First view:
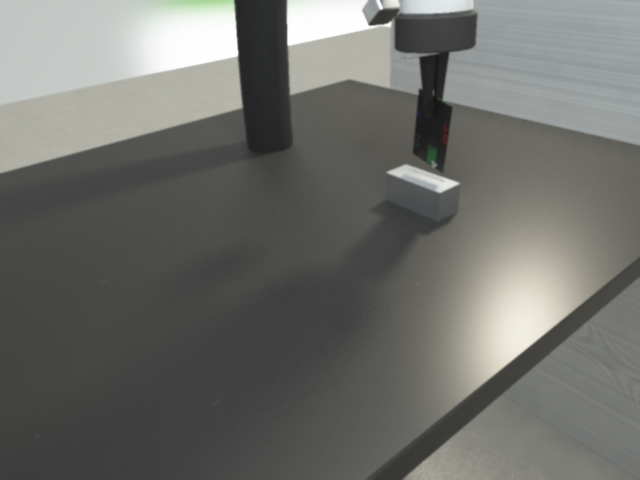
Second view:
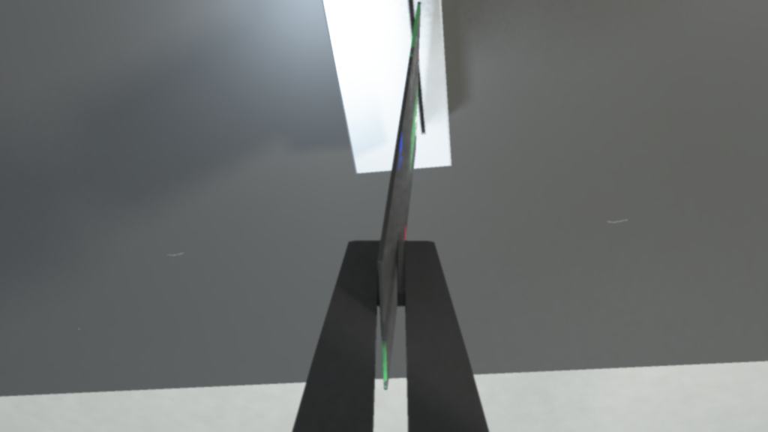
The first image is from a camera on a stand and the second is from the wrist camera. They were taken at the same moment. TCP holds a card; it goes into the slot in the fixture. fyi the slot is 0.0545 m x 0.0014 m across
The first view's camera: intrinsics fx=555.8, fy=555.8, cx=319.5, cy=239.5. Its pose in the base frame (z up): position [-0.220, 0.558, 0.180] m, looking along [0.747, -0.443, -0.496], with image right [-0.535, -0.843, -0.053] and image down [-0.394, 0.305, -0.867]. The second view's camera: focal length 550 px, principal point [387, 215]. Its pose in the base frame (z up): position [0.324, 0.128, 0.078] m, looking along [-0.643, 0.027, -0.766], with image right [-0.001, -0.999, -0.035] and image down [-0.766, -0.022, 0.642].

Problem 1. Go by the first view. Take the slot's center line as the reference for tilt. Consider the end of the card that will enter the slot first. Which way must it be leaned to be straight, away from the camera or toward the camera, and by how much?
Toward the camera, 10°
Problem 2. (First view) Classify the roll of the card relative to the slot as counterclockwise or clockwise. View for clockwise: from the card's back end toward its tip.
clockwise
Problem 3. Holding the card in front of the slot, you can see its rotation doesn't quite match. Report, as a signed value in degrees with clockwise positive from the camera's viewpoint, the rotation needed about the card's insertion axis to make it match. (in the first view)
-7 degrees
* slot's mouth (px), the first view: [427, 175]
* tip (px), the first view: [427, 163]
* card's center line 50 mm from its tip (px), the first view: [431, 126]
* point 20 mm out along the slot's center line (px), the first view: [427, 159]
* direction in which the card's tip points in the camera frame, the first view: [0.03, 0.76, 0.65]
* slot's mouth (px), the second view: [416, 62]
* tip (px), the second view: [416, 84]
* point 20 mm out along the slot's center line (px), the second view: [416, 90]
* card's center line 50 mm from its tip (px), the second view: [400, 206]
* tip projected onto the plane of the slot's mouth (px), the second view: [416, 62]
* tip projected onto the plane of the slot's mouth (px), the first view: [427, 175]
